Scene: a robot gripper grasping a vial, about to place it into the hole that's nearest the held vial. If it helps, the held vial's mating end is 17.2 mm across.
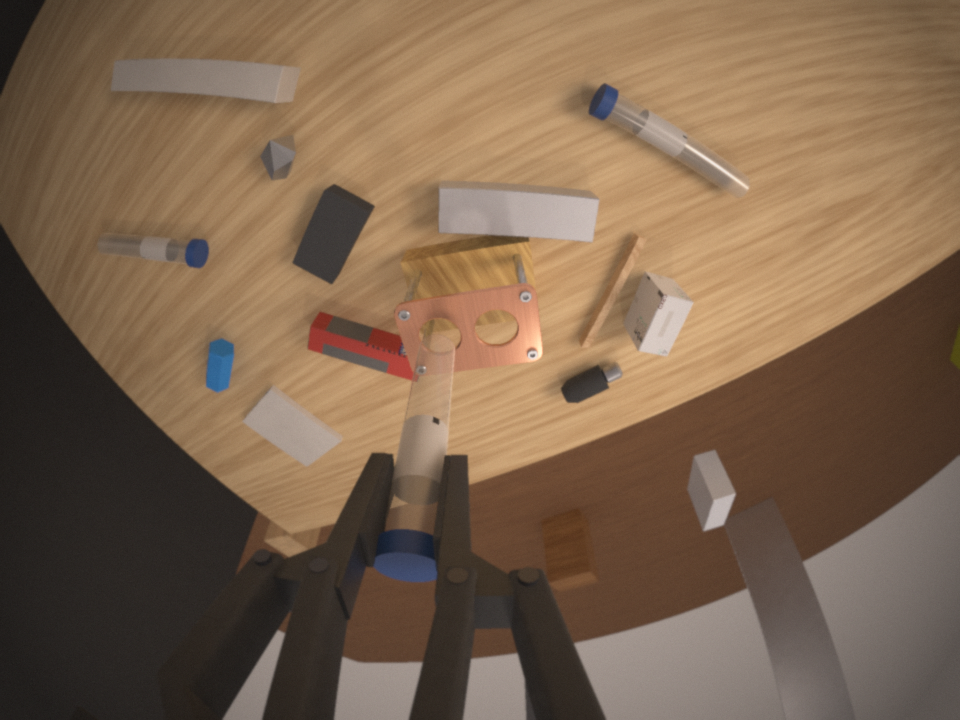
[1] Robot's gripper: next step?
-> It's lined up and straight, so slide it straight in.
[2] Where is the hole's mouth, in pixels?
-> (439, 337)
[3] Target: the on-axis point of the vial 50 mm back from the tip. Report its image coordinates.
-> (426, 423)
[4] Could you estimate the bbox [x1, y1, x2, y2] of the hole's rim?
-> [418, 319, 460, 354]
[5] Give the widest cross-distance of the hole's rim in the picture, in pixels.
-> 42 px
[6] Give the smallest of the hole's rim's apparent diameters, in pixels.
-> 35 px
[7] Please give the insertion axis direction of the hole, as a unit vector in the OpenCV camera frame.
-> [0.00, -0.59, 0.81]
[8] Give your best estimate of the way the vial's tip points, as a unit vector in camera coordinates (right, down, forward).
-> [0.00, -0.59, 0.81]
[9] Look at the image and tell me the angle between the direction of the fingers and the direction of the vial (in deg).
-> 17°
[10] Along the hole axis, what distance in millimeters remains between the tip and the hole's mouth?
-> 10.3 mm
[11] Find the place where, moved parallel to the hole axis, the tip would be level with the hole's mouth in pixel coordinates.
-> (438, 336)
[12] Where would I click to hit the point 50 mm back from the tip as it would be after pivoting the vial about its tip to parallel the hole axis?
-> (426, 423)
